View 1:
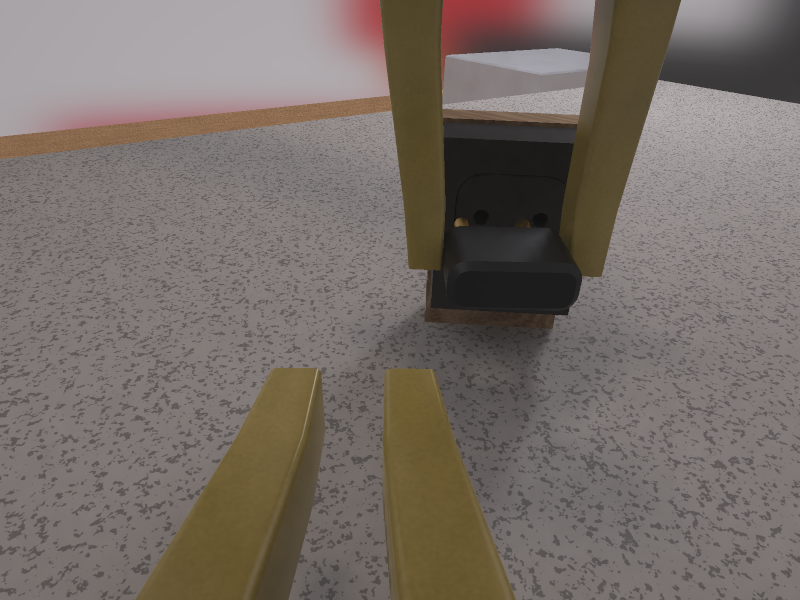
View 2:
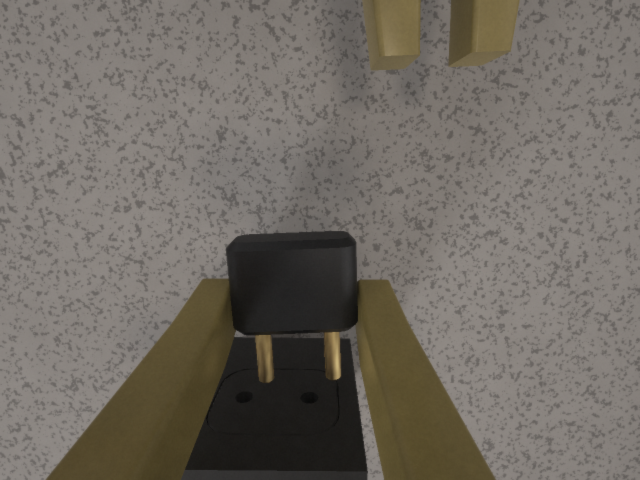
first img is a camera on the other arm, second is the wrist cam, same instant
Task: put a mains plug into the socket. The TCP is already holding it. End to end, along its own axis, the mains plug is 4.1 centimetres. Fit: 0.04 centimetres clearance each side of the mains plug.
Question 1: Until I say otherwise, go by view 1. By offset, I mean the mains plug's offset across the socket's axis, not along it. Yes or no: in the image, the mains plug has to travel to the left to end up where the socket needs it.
No
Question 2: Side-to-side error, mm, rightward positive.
-6.1 mm
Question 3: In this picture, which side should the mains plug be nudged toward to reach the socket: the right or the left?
It should be nudged toward the right.
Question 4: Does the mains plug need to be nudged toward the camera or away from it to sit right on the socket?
Away from it
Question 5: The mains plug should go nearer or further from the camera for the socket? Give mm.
Further, 3.1 mm.
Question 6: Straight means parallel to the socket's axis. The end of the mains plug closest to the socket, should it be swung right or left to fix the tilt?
It should be swung right.
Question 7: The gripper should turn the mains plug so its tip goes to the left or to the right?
So the tip goes to the right.
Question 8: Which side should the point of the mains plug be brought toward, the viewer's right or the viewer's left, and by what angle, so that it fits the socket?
The viewer's right, 3°
